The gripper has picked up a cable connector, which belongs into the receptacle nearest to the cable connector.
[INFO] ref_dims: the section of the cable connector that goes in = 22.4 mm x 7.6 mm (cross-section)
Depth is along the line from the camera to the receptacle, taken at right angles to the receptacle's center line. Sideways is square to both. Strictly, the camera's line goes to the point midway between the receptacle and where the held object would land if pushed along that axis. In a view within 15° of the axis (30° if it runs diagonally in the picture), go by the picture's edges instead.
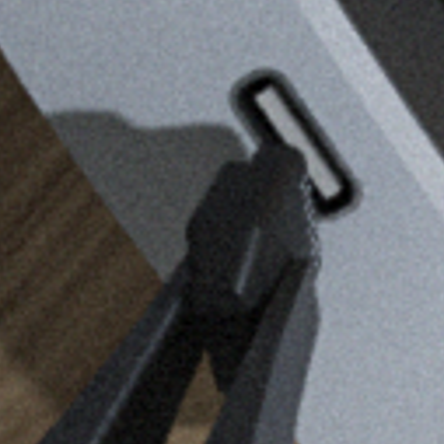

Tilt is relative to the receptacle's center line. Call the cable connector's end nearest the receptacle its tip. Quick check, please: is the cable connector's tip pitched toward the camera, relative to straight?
Yes
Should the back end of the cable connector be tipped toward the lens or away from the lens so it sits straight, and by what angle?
Toward the lens, 10°
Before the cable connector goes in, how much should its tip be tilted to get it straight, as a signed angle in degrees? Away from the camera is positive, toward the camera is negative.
+10°
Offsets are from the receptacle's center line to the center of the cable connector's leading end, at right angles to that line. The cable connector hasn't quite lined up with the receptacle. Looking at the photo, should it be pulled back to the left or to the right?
It should be pulled back to the left.
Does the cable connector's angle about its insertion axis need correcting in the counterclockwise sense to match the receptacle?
Yes.
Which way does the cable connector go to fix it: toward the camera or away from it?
Toward the camera, 6.6 mm.
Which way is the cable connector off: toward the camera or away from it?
Away from the camera, 6.6 mm.
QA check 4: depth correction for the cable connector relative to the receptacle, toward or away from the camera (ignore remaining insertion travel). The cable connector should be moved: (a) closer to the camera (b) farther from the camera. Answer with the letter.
a
